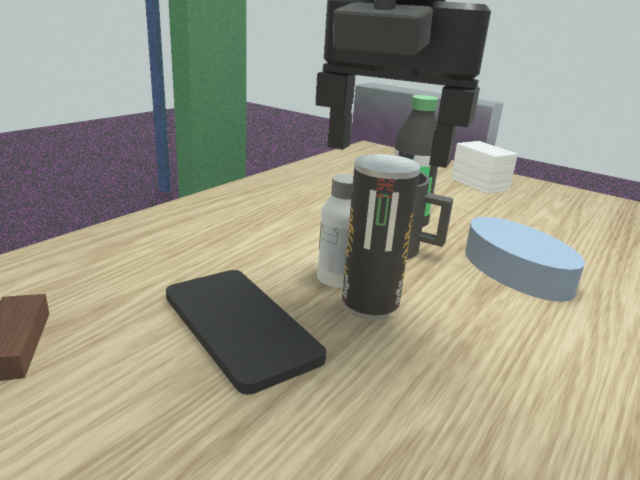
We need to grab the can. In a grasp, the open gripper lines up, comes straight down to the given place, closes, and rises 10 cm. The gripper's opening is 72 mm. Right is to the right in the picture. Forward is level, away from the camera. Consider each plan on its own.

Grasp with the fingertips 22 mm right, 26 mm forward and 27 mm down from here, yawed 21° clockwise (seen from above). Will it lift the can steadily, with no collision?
No

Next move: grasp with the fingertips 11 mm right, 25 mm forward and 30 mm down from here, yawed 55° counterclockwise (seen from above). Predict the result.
A finger hits the can on the way in.

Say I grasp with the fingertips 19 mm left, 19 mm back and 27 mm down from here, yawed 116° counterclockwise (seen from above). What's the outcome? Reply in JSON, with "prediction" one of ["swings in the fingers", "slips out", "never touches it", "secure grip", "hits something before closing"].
{"prediction": "hits something before closing"}

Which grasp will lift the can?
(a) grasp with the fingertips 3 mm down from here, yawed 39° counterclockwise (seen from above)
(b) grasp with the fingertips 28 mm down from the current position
(b)

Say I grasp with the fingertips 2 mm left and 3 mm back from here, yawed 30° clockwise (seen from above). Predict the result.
The fingers miss it, and close on air.

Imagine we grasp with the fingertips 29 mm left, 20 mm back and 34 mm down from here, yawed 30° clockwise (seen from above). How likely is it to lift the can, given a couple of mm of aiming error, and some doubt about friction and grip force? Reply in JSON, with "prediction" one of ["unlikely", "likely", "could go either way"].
{"prediction": "unlikely"}

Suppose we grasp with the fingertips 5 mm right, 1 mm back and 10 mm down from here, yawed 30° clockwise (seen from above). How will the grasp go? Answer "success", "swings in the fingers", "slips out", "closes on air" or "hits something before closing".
success

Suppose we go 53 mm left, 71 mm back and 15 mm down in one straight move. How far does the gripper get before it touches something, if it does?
All the way

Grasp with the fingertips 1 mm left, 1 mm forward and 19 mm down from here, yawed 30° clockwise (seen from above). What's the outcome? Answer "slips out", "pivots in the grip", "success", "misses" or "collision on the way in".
success

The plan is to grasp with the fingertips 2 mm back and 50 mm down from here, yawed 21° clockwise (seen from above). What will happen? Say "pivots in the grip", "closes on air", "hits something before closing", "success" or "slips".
hits something before closing

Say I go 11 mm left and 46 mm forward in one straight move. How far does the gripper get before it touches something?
All the way
